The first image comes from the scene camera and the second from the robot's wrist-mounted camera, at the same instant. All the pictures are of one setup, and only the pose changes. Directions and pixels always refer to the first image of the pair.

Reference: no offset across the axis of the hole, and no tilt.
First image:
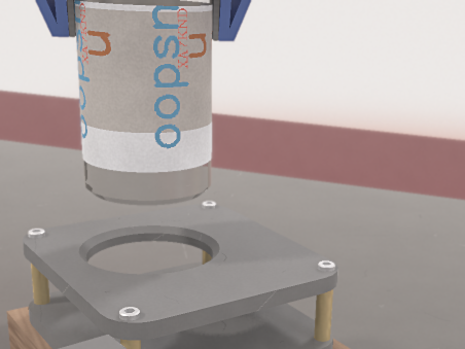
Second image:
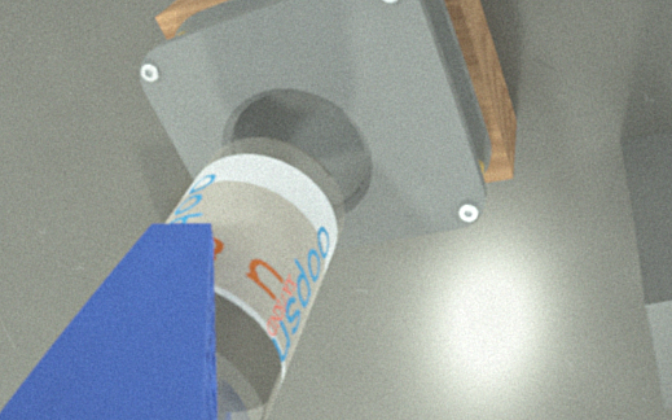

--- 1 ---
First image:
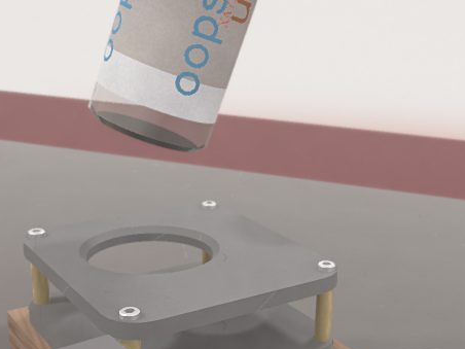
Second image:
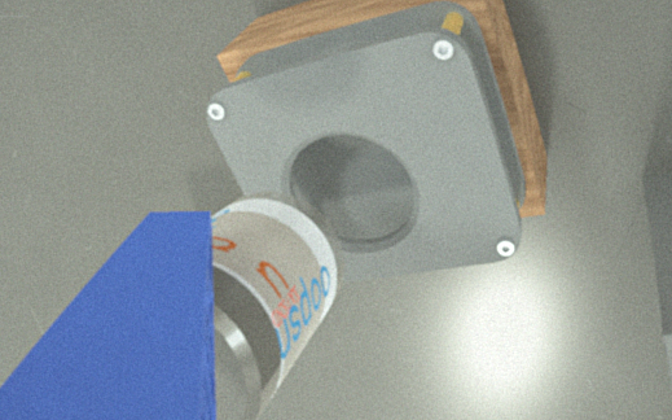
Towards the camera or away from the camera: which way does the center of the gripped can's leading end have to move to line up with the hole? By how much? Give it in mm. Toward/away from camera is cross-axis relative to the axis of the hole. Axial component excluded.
11 mm towards

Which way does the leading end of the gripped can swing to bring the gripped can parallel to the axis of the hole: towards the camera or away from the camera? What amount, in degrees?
1° away
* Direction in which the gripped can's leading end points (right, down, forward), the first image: [-0.36, 0.90, 0.25]

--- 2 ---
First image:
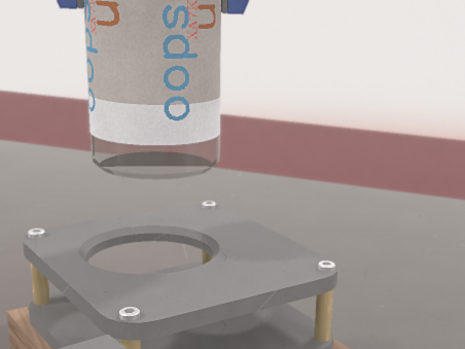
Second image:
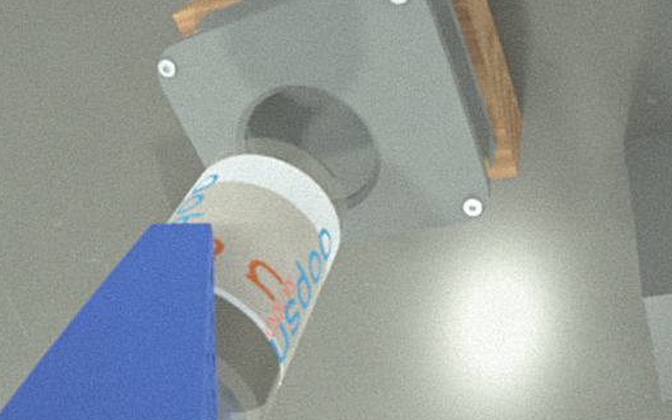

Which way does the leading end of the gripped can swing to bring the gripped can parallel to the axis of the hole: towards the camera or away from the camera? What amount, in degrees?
0°
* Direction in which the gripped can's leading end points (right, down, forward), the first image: [-0.05, 0.94, 0.34]

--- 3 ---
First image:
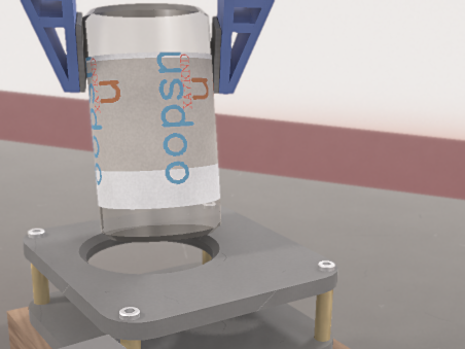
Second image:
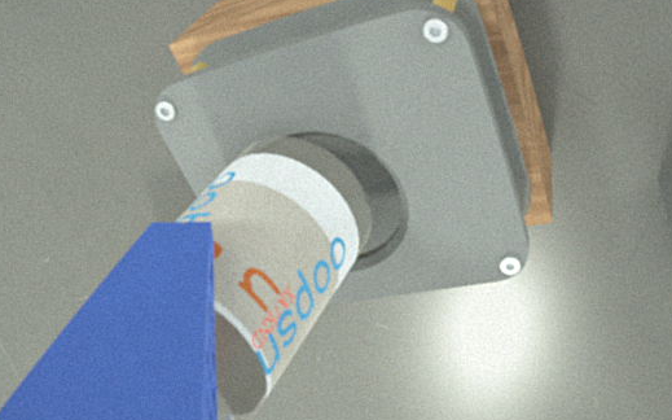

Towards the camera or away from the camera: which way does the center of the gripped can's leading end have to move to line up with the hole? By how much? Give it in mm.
5 mm towards

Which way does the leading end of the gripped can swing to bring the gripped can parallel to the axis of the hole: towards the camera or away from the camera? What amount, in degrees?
11° away
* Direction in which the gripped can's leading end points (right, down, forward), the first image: [0.04, 0.98, 0.18]
